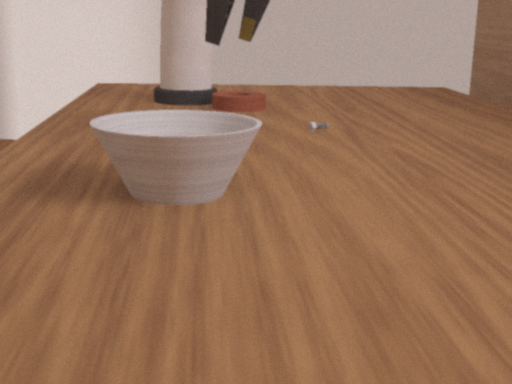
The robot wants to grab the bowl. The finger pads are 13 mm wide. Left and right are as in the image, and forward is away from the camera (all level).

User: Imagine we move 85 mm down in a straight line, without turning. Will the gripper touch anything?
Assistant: No.
